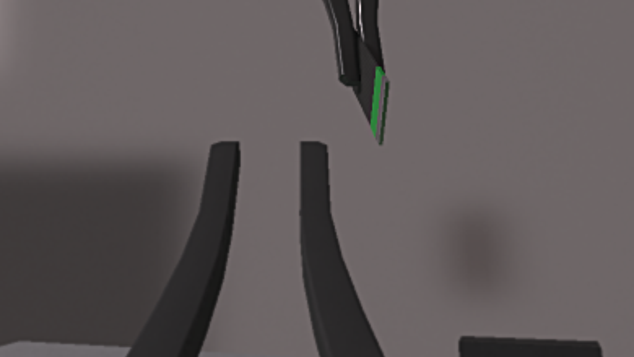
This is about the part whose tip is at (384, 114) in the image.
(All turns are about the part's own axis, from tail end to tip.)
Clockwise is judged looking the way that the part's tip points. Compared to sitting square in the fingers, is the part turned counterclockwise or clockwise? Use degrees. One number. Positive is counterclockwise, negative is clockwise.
4

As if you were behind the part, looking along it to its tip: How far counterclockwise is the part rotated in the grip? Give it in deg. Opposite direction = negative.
4
